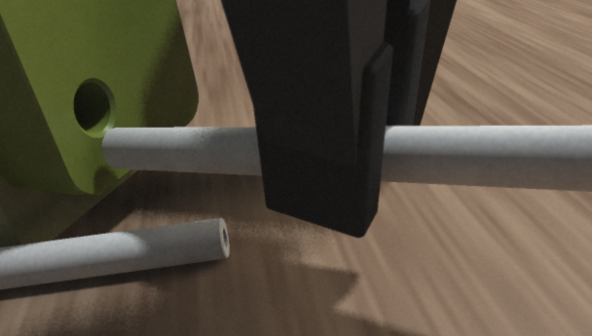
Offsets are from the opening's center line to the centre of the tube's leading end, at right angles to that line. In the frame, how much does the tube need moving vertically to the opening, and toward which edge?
7 mm, toward the top edge

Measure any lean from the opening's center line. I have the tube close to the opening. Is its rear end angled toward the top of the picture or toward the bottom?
Top

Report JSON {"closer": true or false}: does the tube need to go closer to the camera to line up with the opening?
{"closer": true}

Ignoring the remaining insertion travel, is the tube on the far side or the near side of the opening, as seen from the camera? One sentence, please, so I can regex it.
It is on the far side.

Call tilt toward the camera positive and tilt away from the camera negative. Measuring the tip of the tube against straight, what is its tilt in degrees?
-10.7°
